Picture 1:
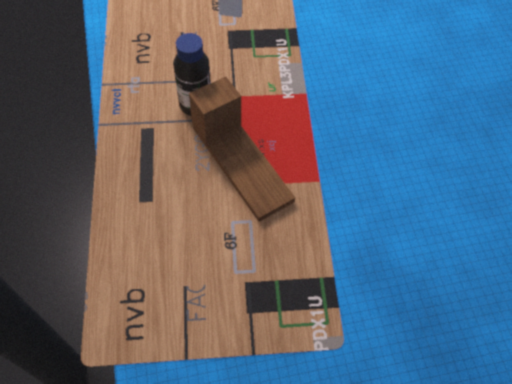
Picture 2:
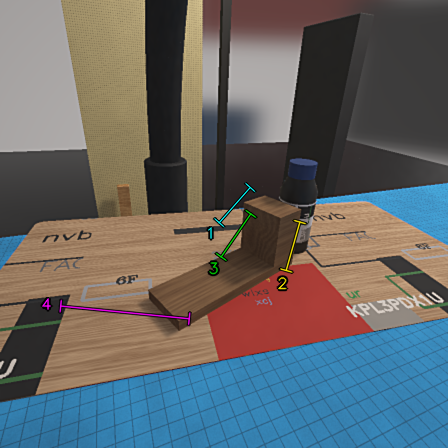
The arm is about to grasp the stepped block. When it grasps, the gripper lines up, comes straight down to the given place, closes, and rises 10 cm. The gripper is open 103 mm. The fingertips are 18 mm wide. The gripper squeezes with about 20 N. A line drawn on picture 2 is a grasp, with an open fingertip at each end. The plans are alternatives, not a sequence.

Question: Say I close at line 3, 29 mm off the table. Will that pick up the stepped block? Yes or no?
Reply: No

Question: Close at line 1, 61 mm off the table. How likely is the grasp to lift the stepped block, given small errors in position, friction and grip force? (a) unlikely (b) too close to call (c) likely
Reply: a
